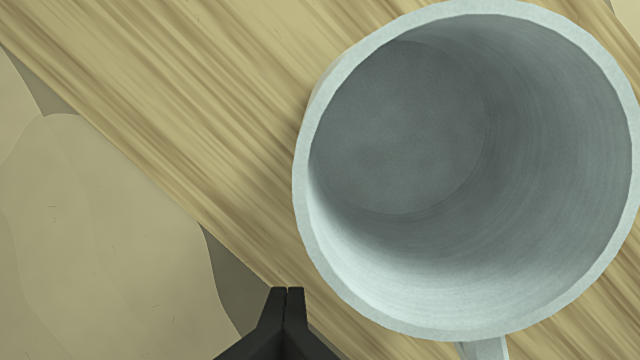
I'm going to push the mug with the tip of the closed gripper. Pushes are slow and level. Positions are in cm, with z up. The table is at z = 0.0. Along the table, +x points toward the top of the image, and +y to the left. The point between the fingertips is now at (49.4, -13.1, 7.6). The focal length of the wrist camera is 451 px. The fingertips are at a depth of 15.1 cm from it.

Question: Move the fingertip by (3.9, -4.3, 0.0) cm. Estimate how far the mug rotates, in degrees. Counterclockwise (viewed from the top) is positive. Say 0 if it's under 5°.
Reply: 0
